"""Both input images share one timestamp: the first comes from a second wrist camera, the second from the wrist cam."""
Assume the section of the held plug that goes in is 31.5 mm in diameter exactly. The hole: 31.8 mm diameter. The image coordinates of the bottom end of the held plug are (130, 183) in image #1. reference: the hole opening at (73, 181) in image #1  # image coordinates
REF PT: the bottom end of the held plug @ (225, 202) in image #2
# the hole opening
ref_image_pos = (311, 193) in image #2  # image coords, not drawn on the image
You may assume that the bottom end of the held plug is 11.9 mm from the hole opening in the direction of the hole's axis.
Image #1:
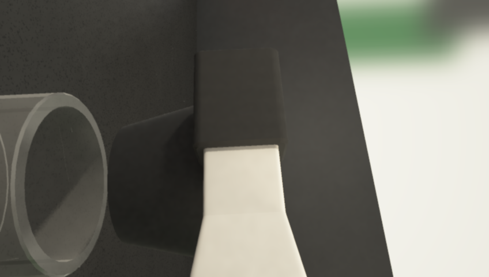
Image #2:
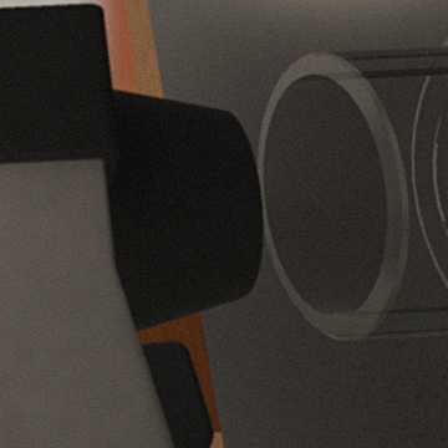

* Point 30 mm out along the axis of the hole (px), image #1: (215, 174)
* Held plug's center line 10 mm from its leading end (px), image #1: (177, 181)
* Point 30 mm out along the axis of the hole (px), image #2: (88, 205)
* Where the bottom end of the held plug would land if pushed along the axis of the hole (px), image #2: (315, 198)
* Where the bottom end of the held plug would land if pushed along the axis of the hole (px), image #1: (74, 186)
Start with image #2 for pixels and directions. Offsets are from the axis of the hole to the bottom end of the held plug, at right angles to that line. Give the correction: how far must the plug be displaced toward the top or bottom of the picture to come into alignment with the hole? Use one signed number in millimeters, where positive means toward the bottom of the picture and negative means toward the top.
-0.6 mm
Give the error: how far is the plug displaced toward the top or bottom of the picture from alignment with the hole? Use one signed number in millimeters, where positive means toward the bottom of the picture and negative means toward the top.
+0.6 mm
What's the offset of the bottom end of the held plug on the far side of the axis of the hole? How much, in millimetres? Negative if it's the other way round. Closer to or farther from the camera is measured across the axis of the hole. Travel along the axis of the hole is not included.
-0.9
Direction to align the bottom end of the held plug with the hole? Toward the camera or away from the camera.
Away
